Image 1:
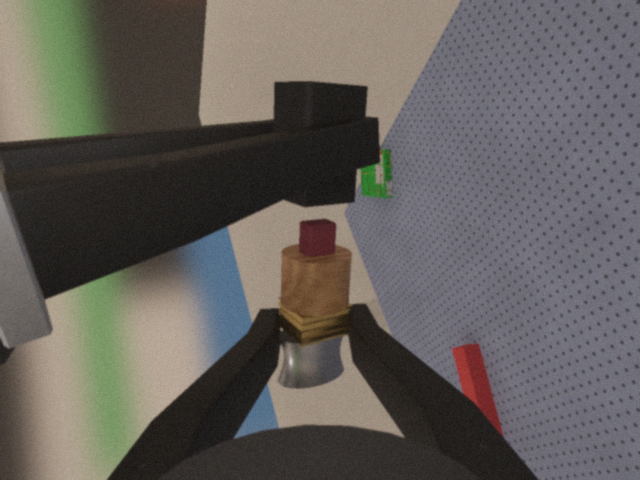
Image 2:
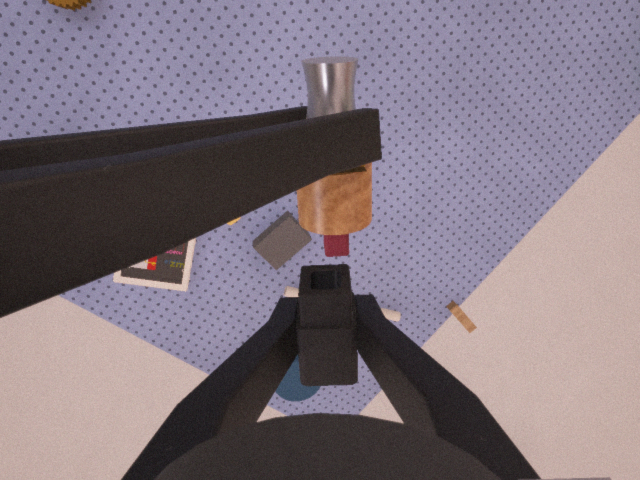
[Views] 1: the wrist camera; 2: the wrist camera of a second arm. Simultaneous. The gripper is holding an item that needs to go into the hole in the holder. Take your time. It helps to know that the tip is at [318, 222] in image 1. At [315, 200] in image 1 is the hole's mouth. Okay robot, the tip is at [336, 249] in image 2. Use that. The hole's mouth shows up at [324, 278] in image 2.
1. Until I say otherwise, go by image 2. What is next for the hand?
Turn the item 3° clockwise, as seen from its tail end. Shift the item 3.9 mm left and 3.9 mm to the near side. Then push it straight in.
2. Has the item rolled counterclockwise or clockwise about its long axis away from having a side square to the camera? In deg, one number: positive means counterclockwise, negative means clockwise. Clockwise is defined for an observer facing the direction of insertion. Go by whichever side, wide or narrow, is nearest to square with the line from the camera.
3
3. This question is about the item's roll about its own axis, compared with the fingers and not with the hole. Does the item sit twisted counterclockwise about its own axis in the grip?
No
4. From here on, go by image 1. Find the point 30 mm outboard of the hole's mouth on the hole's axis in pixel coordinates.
[311, 290]
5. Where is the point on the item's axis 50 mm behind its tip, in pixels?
[312, 359]
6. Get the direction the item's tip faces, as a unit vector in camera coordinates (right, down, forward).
[0.04, -0.96, -0.28]
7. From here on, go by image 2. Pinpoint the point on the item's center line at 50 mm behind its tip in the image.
[330, 83]
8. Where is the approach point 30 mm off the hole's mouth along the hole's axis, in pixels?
[320, 188]
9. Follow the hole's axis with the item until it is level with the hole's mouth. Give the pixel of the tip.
[336, 271]
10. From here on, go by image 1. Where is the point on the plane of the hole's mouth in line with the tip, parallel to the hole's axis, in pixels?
[319, 197]
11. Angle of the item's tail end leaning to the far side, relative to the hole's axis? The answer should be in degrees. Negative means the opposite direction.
0
